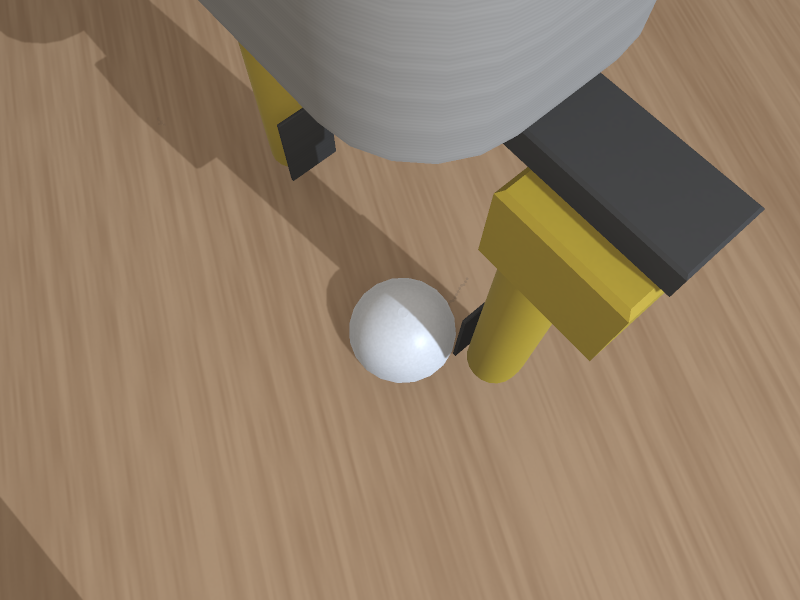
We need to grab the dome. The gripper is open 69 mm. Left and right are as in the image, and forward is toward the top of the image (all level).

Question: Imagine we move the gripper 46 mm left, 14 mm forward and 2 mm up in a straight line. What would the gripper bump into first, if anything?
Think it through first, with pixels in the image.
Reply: Path of the gripper's tip: (390, 246) to (231, 196)
Height above the table: 10 mm to 12 mm
After 6 mm, a finger hits the dome at (434, 345).
Answer: The dome
